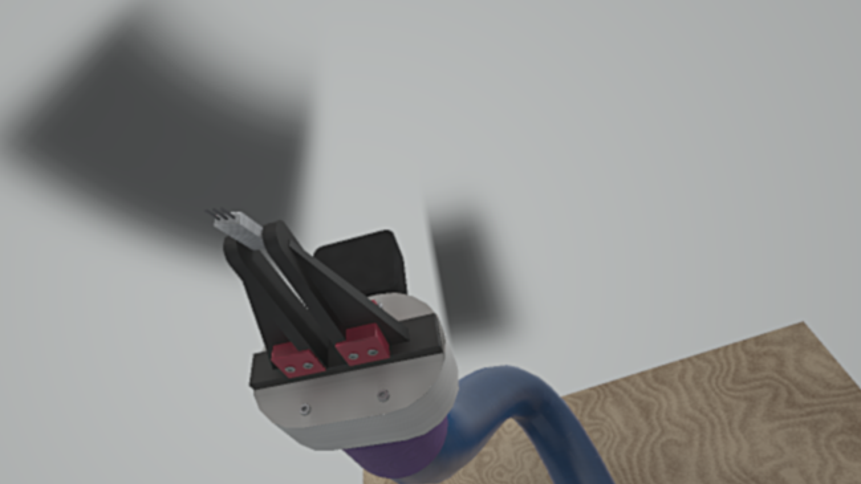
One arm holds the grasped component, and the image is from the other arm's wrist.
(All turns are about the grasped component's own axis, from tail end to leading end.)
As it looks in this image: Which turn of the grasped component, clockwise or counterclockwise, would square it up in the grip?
Counterclockwise

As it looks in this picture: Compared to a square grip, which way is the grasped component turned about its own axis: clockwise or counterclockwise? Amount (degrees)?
12° clockwise

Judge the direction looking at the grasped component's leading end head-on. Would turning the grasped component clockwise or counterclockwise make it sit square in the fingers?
Counterclockwise

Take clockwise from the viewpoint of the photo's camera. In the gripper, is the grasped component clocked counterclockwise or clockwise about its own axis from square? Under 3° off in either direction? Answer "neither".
Clockwise
